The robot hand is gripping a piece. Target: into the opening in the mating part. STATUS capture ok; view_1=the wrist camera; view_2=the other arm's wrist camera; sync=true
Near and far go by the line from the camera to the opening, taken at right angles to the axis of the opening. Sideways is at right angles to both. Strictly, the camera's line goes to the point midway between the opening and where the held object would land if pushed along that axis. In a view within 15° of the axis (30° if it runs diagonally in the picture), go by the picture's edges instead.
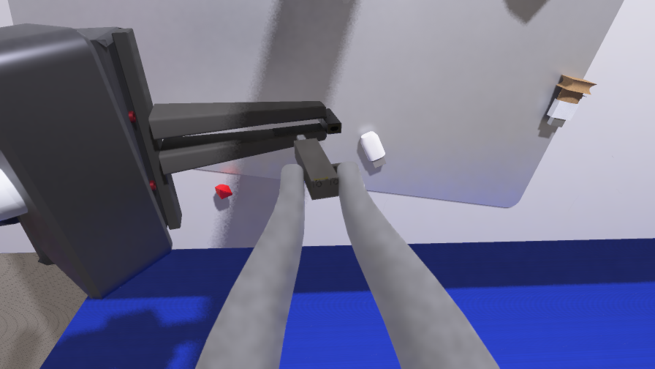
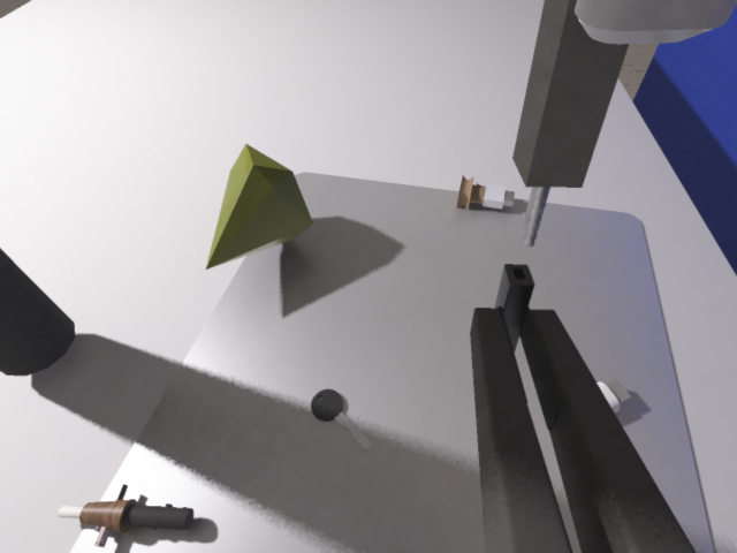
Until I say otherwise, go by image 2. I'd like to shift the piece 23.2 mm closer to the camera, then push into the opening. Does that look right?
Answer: No. That move goes the wrong way. Move the piece 23.2 mm farther from the camera. Then slide it straight in.
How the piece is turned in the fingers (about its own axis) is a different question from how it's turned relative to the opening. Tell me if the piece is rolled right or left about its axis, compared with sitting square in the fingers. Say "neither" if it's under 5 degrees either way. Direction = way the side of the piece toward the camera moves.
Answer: neither
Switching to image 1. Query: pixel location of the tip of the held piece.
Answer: (300, 136)
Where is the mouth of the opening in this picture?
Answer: (334, 128)
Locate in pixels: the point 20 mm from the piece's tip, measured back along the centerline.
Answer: (309, 156)
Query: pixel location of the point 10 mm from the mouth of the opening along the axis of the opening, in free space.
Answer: (339, 136)
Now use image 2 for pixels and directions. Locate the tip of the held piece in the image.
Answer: (527, 240)
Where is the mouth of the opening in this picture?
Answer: (519, 273)
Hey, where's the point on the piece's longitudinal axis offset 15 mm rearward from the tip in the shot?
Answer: (550, 150)
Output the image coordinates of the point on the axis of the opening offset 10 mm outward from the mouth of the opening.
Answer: (528, 237)
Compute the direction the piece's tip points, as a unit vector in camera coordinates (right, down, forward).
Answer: [0.02, 0.77, 0.64]
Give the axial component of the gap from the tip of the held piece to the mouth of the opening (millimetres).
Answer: 24.2
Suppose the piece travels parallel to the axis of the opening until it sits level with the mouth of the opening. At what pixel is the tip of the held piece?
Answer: (500, 342)
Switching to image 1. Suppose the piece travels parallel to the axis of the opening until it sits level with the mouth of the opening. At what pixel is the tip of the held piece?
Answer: (291, 117)
